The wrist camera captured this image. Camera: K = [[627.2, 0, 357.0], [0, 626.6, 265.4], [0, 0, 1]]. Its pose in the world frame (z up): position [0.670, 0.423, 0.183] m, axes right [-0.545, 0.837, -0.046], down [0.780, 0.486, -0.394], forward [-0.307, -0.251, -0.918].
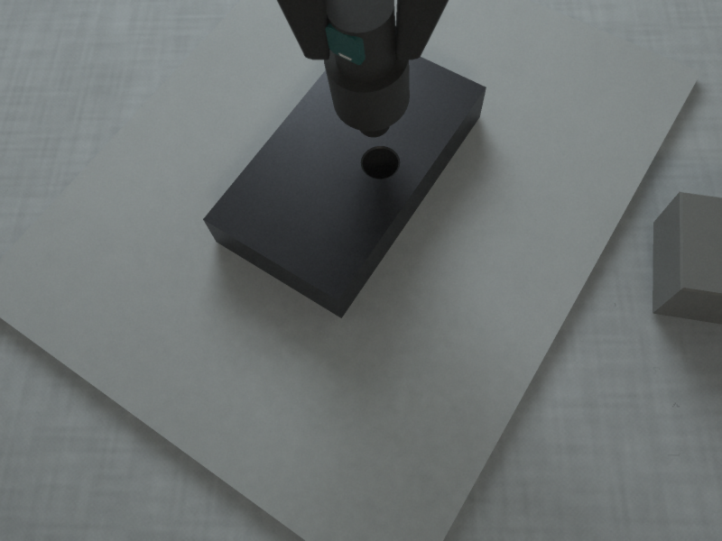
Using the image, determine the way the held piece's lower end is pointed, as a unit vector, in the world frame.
[-0.09, -0.01, -1.00]
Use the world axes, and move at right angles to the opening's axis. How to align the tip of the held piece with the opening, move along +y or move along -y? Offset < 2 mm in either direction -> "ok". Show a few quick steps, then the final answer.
Move right ≈ 1.5 mm, along [-0.56, 0.83, 0.00]
Move farther from the camera ≈ -7.6 mm, along [-0.83, -0.56, 0.00]
y: 1.5 × 0.83 + -7.6 × -0.56 = 5.5 mm
Final answer: +y
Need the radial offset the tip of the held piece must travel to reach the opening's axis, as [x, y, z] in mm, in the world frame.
[5.5, 5.5, 0.0]
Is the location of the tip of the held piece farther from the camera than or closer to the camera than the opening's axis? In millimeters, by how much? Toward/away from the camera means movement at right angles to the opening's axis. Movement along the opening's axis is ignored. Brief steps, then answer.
Lower end at (374, 123), opening at (380, 162)
Gap along the axis ≈ 9.1 mm
Pushed straight in, it lands at (374, 141)
Its miss has a component of 21.0 px farther from the camera
Scale that way ≈ 2.76 px/mm
Offset = 21.0 / 2.76 = 7.6 mm
Final answer: 7.6 mm farther
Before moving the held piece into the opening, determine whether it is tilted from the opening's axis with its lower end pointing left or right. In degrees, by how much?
3° right
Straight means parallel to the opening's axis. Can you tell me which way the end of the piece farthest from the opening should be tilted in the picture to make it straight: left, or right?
Right
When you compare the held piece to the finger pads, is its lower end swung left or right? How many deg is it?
5° right
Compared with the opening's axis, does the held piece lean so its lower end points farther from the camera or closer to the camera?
Farther
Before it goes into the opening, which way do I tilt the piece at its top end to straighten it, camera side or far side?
Far side
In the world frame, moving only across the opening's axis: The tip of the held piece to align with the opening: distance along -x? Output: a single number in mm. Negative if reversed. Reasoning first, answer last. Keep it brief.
Move right ≈ 1.5 mm, along [-0.56, 0.83, 0.00]
Move farther from the camera ≈ -7.6 mm, along [-0.83, -0.56, 0.00]
x: 1.5 × -0.56 + -7.6 × -0.83 = 5.5 mm
Final answer: -5.5
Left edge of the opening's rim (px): (362, 163)
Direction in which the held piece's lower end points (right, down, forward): [0.09, 0.31, 0.95]
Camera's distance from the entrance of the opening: 19.4 cm
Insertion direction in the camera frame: [0.05, 0.39, 0.92]
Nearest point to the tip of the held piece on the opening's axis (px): (379, 145)
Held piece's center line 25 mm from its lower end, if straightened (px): (372, 66)
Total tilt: 5°
